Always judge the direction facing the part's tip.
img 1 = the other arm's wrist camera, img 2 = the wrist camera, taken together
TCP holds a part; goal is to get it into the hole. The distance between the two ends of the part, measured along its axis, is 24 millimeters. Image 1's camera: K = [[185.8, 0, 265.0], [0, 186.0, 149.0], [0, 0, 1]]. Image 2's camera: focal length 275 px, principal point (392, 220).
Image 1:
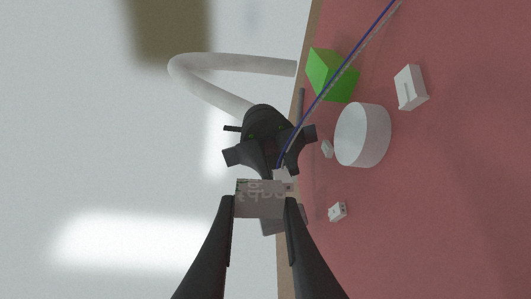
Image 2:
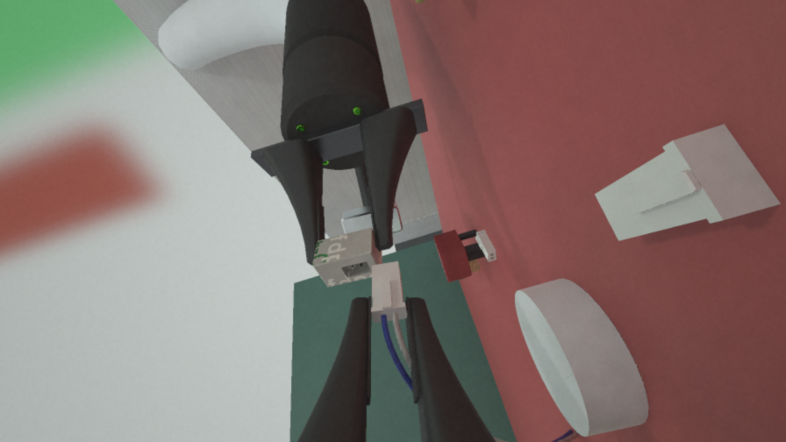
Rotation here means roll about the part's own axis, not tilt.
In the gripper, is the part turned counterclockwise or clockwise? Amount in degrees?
clockwise, 13 degrees
